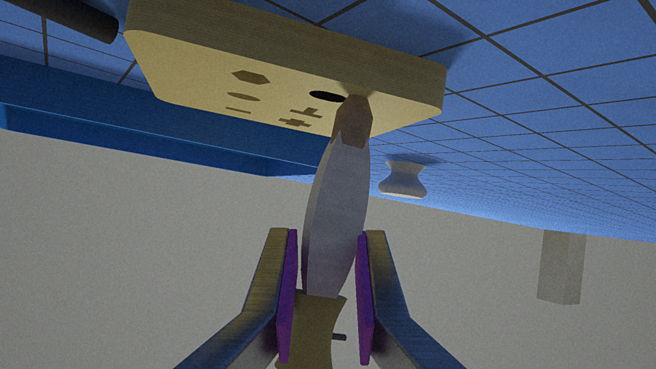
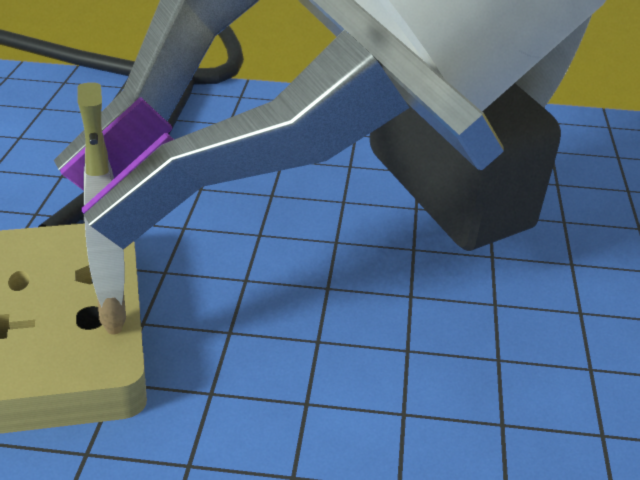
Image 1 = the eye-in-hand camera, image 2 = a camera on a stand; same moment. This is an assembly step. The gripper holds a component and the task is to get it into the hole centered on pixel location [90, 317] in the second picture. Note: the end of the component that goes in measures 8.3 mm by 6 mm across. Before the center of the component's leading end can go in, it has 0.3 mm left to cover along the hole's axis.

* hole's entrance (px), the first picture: [328, 96]
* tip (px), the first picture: [358, 97]
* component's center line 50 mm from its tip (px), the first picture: [312, 326]
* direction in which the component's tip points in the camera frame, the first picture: [0.20, -0.98, 0.09]
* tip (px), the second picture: [114, 328]
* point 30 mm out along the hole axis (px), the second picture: [76, 210]
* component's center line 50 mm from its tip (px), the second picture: [93, 132]
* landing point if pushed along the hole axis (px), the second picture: [114, 329]
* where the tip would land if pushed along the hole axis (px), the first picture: [358, 96]
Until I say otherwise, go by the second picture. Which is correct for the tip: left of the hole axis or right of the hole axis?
right
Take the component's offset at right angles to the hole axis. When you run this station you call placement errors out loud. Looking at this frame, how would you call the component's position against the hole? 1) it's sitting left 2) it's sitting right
2
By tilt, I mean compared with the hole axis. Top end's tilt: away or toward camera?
away
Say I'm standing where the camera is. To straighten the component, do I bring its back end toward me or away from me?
Toward
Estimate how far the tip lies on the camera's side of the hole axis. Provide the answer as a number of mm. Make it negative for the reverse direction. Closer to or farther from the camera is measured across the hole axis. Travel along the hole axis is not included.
5.6
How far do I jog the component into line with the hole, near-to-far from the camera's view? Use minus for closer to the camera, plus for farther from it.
+5.6 mm
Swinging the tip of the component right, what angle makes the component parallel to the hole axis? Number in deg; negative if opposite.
0
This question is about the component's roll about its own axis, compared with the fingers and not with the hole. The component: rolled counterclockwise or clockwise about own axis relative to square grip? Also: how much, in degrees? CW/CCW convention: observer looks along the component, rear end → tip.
clockwise, 17°
